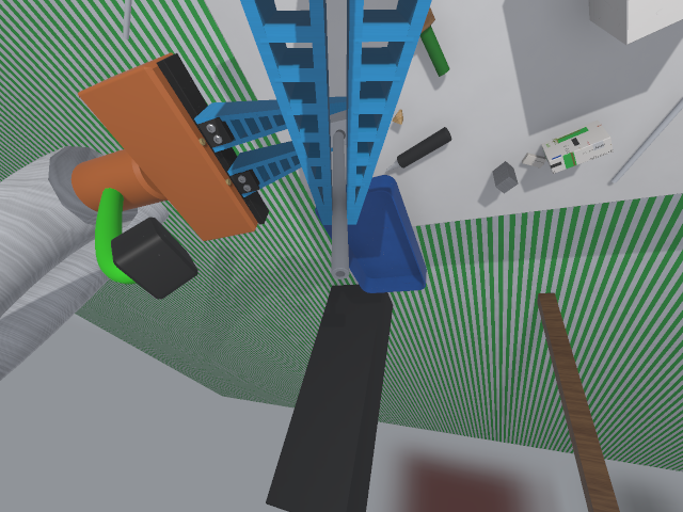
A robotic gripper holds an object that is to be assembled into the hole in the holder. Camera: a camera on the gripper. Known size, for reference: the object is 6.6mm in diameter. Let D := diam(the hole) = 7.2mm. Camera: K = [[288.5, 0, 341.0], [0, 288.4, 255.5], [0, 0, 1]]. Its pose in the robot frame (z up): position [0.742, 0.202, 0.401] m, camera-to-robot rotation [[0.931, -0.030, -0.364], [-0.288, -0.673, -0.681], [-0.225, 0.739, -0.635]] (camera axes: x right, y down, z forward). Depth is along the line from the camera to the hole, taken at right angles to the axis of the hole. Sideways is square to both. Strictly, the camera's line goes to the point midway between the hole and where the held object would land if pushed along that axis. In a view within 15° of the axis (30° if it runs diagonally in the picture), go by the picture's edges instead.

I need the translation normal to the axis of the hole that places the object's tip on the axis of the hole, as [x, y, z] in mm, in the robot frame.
[-1.9, -3.3, 0.1]
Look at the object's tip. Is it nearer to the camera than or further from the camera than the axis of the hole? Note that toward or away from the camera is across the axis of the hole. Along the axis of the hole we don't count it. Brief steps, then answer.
Tip at [338, 137], hole at [340, 135]
Gap along the axis ≈ 10.4 mm
Pushed straight in, it lands at [341, 129]
Its miss has a component of 5.5 px nearer to the camera
Scale that way ≈ 1.48 px/mm
Offset = 5.5 / 1.48 = 3.7 mm
So: nearer
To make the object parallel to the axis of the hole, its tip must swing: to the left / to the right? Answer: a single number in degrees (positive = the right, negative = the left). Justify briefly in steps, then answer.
Tip at [338, 137]
50 mm back along its center line: [339, 183]
If it were straight, that would be at [319, 182]
The difference has a component of 18.3 px to the right
At about 2.01 px/mm, that's 18.3 / 2.01 = 9.1 mm
Its tail end leans asin(9.1 / 50) = 10° that way, so its tip points to the left
So: 10
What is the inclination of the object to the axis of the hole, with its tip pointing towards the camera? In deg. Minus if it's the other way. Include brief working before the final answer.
Tip at [338, 137]
50 mm back along its center line: [339, 183]
If it were straight, that would be at [319, 182]
The difference has a component of 7.1 px nearer to the camera
At about 1.64 px/mm, that's 7.1 / 1.64 = 4.3 mm
Its tail end leans asin(4.3 / 50) = 5° that way, so its tip points further from the camera
So: -5
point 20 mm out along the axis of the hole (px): [334, 150]
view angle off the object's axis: 25°
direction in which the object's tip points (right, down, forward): [-0.01, -0.74, 0.67]
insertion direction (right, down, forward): [0.19, -0.73, 0.65]
